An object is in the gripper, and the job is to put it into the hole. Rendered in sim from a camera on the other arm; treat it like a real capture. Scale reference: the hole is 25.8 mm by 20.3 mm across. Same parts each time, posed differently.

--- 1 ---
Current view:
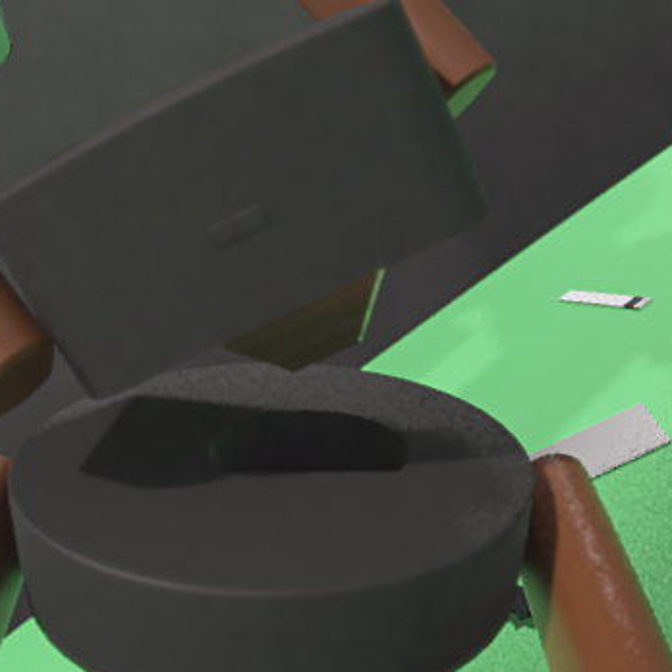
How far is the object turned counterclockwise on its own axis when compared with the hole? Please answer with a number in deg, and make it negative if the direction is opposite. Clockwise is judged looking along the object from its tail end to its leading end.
1.6
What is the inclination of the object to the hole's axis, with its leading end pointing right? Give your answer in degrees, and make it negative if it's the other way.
25.7

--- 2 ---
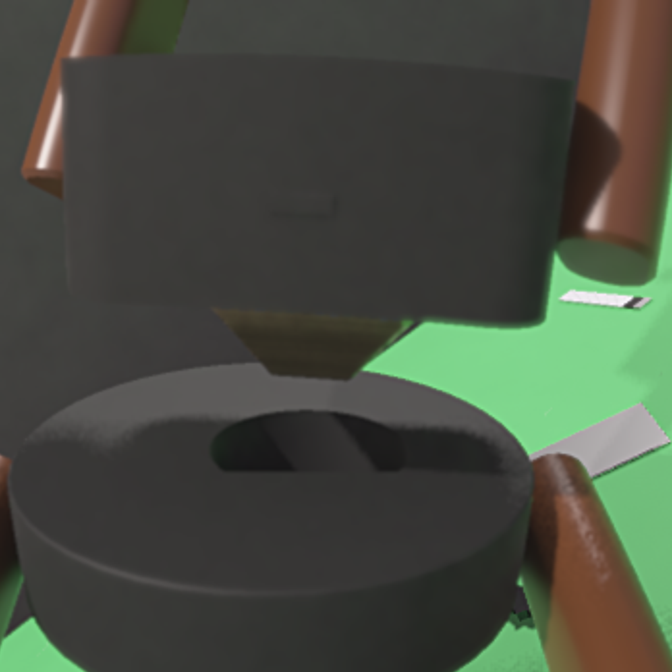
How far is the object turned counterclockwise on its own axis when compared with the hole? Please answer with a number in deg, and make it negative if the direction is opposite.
-6.5
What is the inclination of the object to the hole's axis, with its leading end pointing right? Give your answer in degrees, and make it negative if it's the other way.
-1.9

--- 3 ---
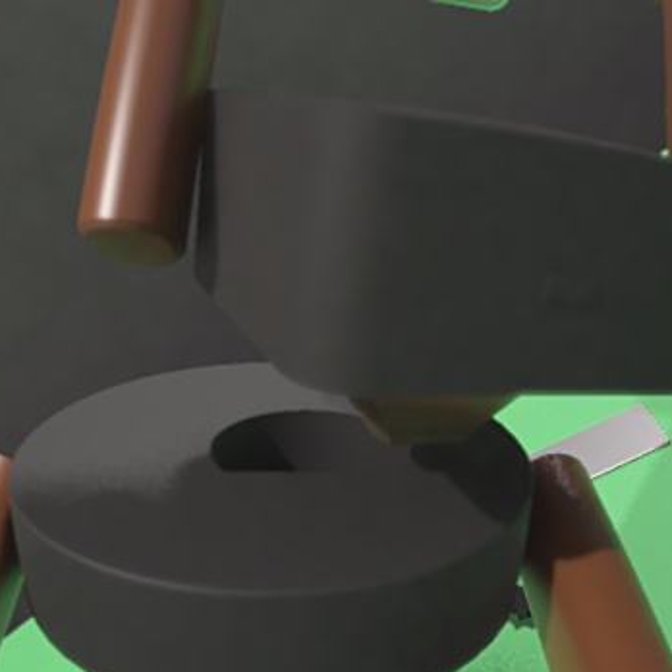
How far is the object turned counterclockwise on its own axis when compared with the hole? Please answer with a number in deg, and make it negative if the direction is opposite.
17.8
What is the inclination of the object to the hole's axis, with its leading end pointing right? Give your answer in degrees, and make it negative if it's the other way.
-5.1

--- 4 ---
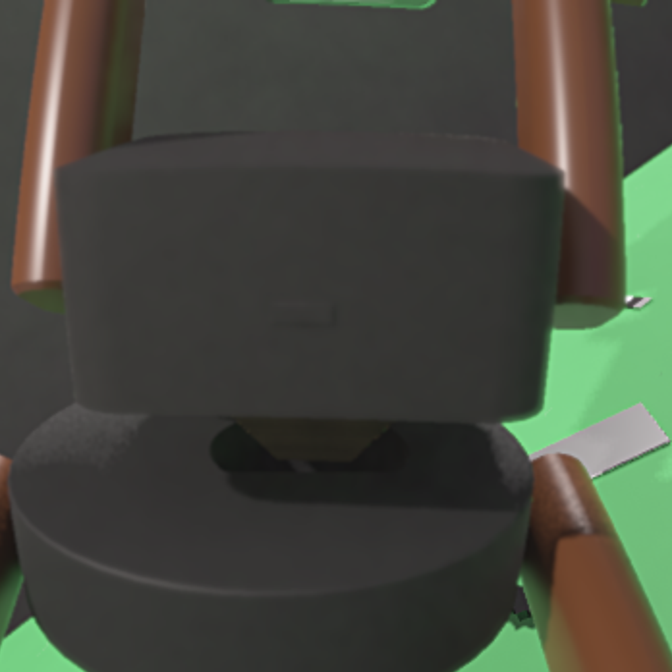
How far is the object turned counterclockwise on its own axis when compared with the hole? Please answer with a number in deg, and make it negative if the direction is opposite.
-5.2
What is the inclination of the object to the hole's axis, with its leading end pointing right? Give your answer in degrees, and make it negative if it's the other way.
0.7

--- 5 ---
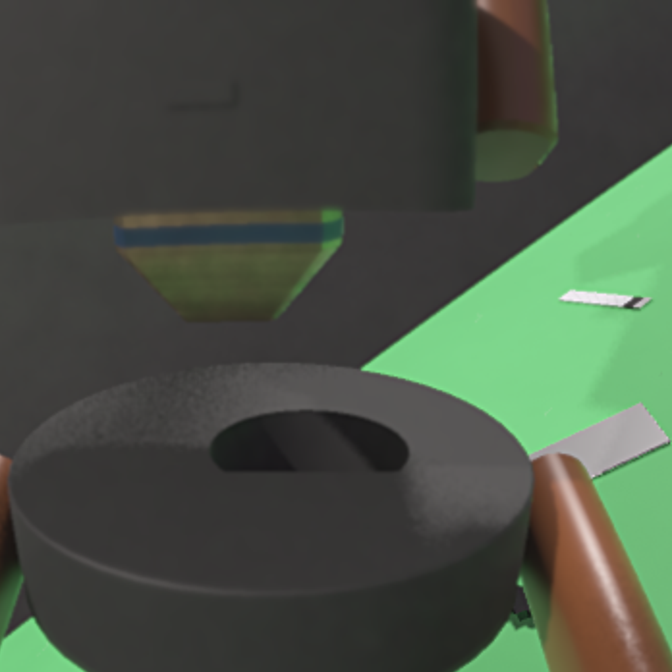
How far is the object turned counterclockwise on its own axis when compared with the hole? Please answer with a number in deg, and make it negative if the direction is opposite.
-1.3
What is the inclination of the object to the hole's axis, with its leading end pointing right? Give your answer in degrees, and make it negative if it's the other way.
0.9

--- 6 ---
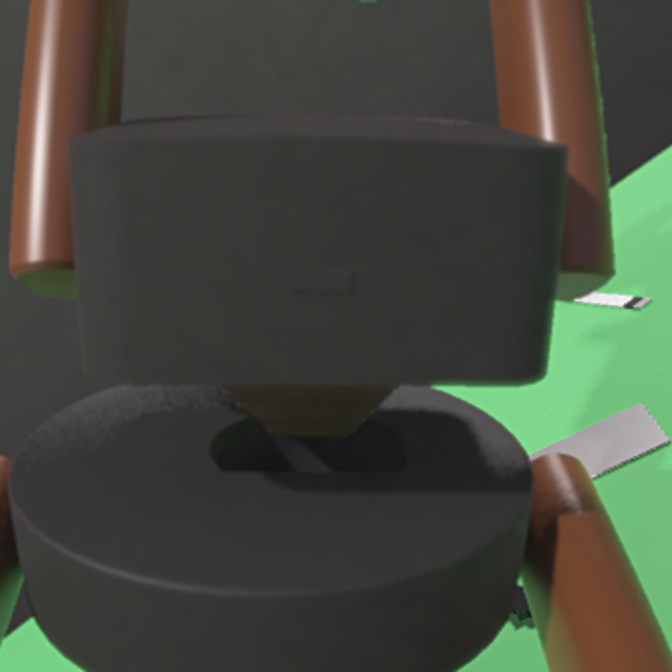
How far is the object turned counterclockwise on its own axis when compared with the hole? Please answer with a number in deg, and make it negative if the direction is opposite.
0.0
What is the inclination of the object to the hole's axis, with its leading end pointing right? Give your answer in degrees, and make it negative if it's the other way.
0.0

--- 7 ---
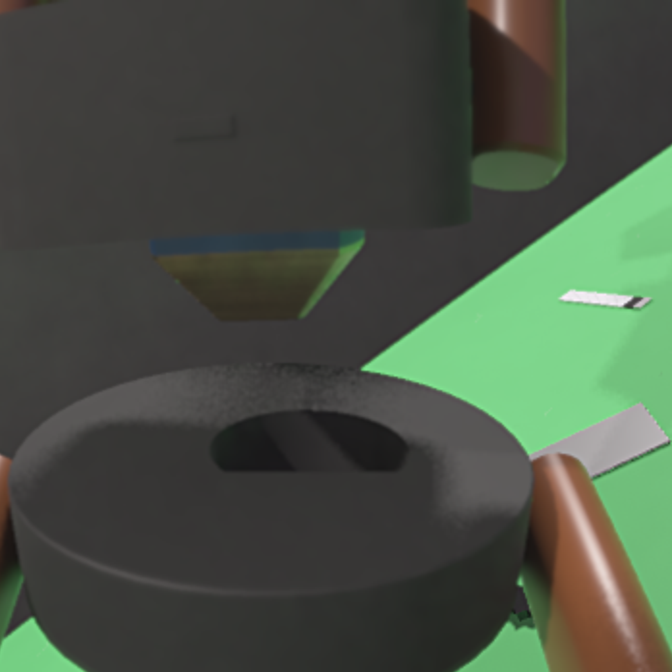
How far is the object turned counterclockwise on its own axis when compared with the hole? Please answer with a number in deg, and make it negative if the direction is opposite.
-7.7
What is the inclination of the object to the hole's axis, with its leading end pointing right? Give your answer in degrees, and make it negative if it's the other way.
3.6

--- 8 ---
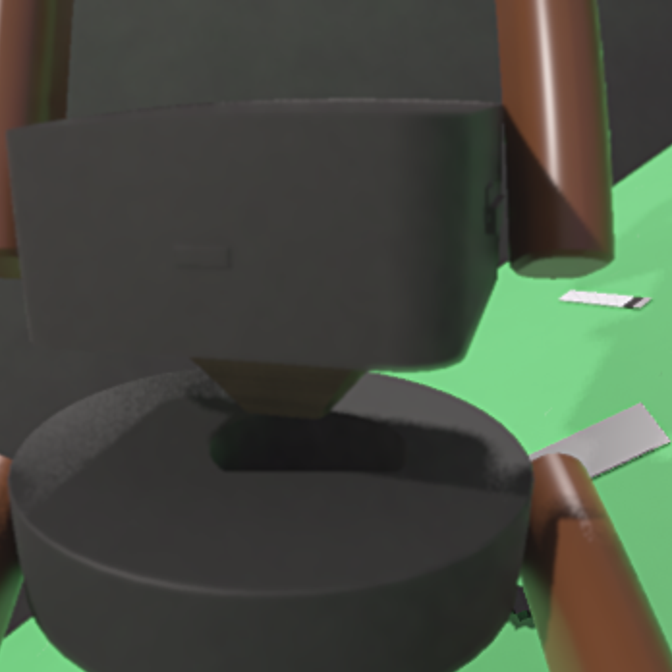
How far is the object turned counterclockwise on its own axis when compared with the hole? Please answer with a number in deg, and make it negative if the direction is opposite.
-18.7
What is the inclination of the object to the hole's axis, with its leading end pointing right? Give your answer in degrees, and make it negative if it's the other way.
2.0
